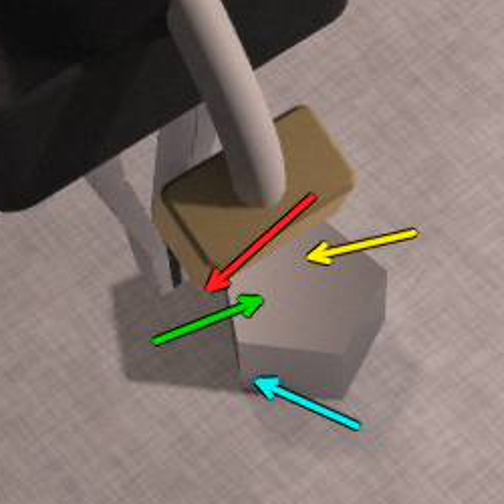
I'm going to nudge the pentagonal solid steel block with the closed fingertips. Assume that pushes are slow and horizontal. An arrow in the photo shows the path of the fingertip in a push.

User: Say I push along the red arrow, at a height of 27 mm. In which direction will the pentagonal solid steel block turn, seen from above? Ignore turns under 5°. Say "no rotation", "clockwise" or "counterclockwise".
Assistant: counterclockwise
